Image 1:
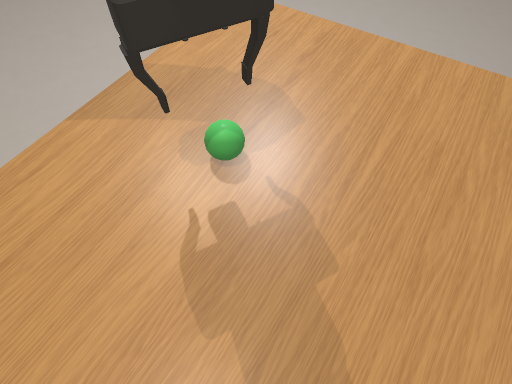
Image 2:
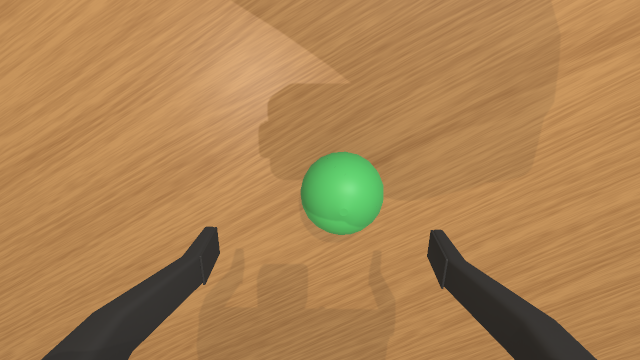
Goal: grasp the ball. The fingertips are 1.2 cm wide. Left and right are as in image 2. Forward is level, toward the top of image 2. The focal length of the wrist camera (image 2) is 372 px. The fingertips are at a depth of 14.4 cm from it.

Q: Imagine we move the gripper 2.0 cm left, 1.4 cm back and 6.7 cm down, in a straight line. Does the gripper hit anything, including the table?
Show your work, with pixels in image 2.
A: Path of the gripper's tip: [323, 241] to [288, 199]
Height above the table: 8.4 cm to 1.7 cm
After 5.1 cm, a finger hits the ball at [376, 207].
Answer: Yes.

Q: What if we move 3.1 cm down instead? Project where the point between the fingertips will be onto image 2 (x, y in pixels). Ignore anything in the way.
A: [323, 206]

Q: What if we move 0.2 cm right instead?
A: [329, 241]

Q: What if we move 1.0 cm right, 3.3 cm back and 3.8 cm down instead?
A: [343, 256]

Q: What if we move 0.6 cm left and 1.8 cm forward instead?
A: [307, 198]

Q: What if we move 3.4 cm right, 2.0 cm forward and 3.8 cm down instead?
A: [398, 159]

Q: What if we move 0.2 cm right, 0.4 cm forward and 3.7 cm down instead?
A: [328, 193]

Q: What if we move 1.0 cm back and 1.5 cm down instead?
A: [323, 242]

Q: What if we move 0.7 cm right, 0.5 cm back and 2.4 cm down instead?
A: [339, 222]
